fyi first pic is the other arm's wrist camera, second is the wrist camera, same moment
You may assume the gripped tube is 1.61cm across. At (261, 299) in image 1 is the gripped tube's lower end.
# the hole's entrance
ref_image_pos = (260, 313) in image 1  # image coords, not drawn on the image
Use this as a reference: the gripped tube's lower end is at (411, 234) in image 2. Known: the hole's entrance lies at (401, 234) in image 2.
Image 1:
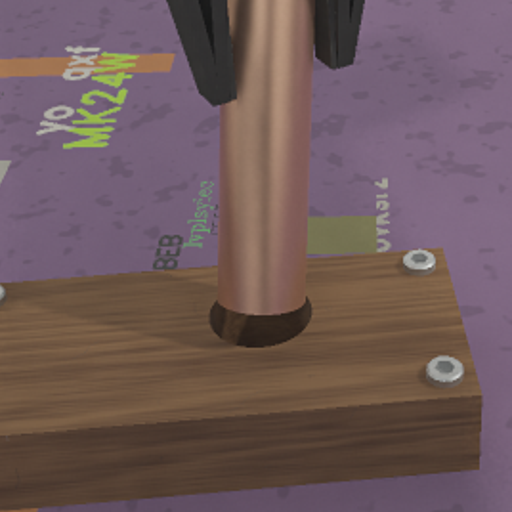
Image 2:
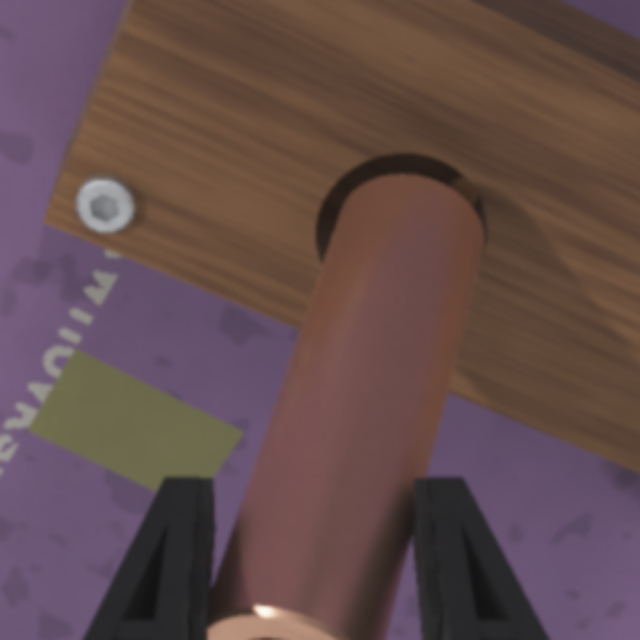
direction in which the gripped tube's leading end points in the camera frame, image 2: [0.23, -0.75, 0.62]
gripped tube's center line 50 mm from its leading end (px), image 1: (267, 25)
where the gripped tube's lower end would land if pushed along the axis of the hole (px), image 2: (408, 212)
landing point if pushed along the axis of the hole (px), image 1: (263, 322)
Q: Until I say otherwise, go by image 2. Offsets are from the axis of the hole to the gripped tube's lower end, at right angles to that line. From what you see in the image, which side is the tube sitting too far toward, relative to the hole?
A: The right
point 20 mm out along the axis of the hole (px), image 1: (251, 226)
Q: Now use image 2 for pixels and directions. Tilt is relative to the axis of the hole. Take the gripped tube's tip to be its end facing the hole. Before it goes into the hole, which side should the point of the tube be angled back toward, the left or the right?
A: It should be angled back toward the left.
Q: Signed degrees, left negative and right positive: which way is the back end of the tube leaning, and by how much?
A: -15°
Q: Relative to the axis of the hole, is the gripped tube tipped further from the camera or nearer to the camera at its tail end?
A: further
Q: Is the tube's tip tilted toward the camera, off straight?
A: Yes.
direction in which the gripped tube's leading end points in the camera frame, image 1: [-0.03, 0.97, 0.24]
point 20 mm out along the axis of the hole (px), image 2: (411, 321)
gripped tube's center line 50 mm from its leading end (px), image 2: (305, 592)
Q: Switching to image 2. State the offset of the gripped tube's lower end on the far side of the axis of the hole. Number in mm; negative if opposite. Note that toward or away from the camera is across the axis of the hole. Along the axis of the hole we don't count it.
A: -3
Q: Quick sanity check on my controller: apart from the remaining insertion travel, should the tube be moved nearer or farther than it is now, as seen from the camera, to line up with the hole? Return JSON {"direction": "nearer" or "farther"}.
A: {"direction": "farther"}
